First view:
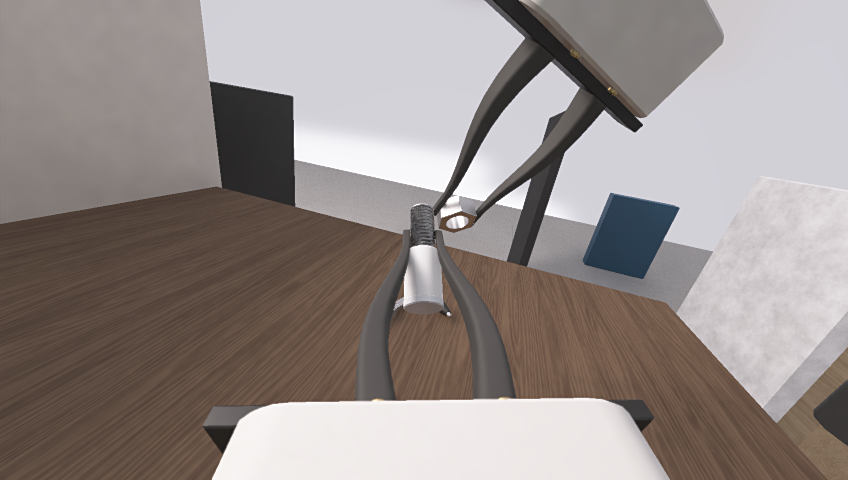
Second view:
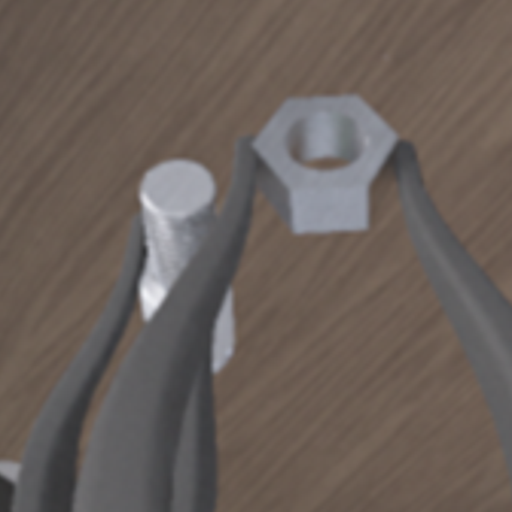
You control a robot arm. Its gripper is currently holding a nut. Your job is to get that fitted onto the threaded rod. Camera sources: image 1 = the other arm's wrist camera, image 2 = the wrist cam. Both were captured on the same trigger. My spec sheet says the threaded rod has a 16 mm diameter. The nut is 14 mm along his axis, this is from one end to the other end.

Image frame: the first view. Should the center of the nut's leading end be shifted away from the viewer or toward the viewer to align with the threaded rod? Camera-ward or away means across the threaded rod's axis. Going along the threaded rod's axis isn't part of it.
Toward
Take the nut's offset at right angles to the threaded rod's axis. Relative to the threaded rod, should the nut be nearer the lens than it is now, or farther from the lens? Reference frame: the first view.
Nearer
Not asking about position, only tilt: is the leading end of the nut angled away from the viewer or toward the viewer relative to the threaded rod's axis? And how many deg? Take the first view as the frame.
2 degrees away
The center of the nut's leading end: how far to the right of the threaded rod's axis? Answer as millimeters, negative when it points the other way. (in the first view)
+24.2
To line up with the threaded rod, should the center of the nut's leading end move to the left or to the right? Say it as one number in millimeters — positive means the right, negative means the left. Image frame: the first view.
-24.2
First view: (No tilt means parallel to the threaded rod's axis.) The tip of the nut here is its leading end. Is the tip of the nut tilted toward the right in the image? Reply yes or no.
yes
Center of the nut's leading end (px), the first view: (457, 222)
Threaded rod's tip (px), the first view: (422, 210)
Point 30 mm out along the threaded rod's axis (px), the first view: (421, 176)
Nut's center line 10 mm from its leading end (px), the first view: (455, 211)
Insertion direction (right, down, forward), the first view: [0.01, 0.86, -0.51]
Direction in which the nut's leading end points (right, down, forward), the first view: [0.12, 0.87, -0.49]
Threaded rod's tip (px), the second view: (178, 186)
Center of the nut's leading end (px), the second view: (327, 184)
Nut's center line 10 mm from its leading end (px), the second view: (326, 152)
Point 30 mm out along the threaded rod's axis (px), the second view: (169, 84)
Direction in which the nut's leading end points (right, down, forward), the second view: [0.02, 0.66, 0.75]
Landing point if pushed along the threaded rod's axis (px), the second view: (326, 189)
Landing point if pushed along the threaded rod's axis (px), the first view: (457, 224)
